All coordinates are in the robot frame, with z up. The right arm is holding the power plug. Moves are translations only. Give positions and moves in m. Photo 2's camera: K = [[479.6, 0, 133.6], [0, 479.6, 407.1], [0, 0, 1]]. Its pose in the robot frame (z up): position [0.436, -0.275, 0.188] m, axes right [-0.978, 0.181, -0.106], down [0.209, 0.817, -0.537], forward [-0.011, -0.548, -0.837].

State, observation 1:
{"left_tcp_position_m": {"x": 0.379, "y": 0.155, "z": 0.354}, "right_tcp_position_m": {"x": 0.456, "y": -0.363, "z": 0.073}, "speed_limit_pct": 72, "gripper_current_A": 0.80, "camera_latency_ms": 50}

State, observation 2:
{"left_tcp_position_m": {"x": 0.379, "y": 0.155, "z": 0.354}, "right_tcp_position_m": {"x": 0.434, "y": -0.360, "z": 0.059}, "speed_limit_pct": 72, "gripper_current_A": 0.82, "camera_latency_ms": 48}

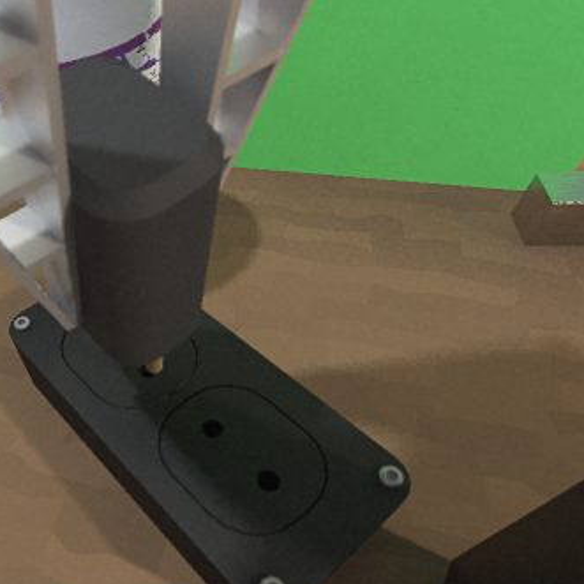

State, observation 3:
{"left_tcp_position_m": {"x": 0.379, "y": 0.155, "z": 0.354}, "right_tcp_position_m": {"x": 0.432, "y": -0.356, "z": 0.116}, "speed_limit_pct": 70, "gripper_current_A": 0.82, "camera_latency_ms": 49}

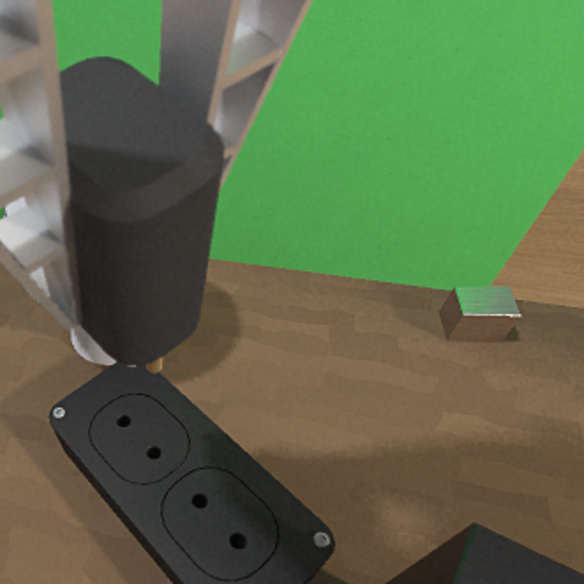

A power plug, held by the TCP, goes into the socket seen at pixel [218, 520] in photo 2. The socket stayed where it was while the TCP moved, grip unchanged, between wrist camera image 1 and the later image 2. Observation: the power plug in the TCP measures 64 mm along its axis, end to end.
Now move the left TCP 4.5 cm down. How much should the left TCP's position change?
{"x": 0.000, "y": 0.000, "z": -0.045}
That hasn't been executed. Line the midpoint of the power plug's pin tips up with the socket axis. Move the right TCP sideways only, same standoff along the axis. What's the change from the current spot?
{"x": -0.018, "y": 0.031, "z": 0.000}
